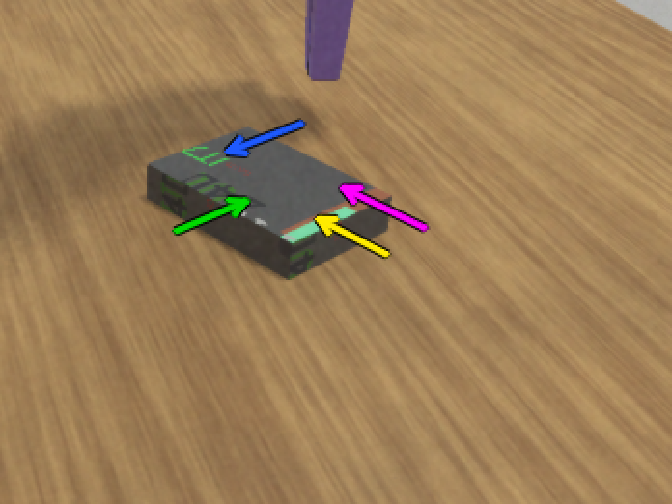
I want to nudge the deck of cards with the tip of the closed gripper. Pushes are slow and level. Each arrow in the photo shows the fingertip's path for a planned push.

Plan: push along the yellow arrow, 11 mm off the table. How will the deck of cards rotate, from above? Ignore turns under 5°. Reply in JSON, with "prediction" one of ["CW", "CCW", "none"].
{"prediction": "none"}
